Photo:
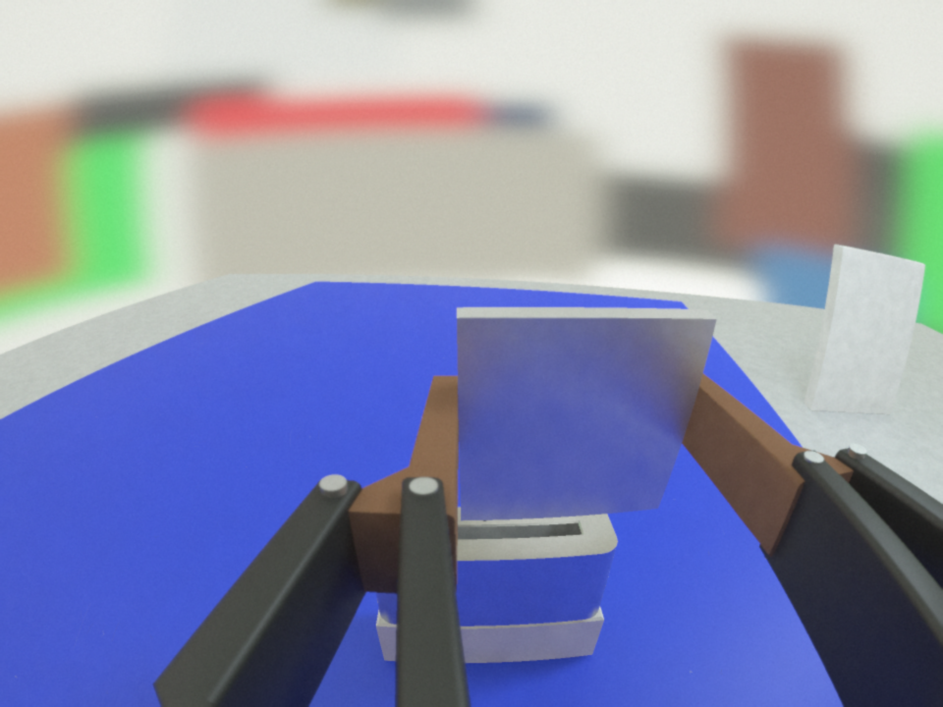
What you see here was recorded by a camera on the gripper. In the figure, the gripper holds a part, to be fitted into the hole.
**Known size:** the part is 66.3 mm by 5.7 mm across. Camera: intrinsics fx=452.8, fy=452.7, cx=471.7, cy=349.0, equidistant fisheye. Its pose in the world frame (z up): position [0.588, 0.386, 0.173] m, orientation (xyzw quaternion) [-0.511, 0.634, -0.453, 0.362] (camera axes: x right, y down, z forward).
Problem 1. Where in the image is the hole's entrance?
[485, 531]
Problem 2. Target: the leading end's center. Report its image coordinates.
[562, 510]
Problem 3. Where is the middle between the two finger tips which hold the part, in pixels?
[574, 407]
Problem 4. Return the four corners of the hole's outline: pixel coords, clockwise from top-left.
[390, 524], [578, 521], [582, 533], [387, 536]
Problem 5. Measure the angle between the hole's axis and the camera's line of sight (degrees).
48
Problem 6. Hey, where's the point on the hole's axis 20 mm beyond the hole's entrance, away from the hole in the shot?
[486, 486]
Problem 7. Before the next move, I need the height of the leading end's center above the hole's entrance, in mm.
12.4
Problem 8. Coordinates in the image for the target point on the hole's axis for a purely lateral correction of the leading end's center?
[486, 504]
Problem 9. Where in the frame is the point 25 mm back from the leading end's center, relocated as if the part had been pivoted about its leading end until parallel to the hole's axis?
[571, 446]
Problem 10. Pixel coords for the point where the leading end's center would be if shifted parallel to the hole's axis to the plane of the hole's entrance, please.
[558, 538]
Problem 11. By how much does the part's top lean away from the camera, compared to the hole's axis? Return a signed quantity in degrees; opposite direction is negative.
-9
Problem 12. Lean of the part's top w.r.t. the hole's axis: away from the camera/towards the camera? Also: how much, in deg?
9° towards
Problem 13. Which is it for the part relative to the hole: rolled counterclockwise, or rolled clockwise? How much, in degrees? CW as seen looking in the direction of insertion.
0°
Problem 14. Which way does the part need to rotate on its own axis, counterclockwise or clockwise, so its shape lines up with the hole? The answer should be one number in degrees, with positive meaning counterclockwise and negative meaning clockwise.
0
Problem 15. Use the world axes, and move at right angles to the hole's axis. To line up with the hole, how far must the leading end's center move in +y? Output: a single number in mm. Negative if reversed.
23.3
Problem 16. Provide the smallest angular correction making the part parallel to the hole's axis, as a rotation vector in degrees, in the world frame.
[2, 9, 0]
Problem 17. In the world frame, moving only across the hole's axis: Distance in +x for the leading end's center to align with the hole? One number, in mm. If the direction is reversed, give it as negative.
9.6
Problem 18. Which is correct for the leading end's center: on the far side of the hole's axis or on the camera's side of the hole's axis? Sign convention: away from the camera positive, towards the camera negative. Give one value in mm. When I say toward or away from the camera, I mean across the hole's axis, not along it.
-0.7
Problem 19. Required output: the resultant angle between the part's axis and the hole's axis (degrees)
9
